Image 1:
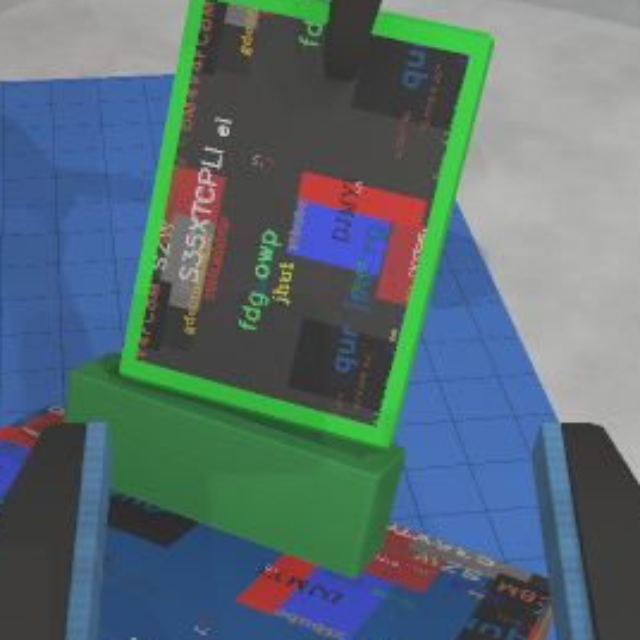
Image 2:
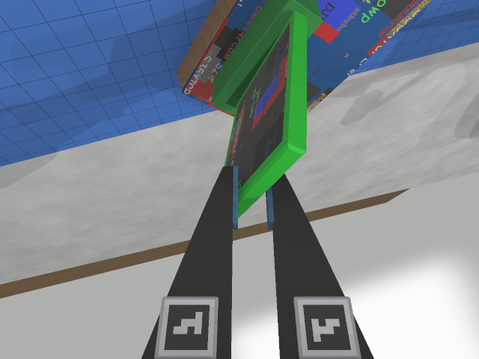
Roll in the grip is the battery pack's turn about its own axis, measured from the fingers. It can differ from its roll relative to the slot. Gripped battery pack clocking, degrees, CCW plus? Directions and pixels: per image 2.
-26°
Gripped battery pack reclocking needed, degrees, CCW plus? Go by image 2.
+26°
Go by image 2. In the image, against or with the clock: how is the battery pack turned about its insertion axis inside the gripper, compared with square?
with the clock
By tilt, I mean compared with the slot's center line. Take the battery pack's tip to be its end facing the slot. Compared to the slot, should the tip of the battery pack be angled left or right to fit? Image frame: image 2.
Left.
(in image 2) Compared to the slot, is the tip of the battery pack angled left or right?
Right.
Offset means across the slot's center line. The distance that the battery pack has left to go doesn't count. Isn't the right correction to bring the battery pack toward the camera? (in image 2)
No
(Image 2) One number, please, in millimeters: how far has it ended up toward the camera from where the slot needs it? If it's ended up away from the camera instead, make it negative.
+2.9 mm
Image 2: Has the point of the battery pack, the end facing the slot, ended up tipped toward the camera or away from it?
Away from it
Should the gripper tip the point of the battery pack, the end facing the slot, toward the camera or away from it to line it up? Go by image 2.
Toward the camera
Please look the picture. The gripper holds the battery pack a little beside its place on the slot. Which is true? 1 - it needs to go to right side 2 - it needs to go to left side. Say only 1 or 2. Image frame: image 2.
2
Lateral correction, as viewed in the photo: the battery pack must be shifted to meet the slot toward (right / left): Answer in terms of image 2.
Left
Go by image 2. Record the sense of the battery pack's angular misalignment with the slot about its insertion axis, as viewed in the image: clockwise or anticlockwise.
anticlockwise
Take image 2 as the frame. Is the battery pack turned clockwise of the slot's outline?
No.
